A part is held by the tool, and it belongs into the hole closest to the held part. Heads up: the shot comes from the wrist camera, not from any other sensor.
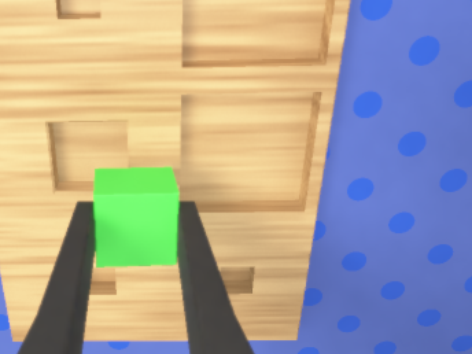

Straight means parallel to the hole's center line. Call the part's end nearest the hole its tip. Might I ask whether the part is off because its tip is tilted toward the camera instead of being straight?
No
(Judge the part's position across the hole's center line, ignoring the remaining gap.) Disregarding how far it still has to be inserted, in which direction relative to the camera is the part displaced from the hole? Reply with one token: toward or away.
away
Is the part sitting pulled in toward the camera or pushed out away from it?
Pushed out away from the camera, 7.3 mm.
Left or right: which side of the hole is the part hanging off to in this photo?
right
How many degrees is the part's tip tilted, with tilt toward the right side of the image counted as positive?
-4°
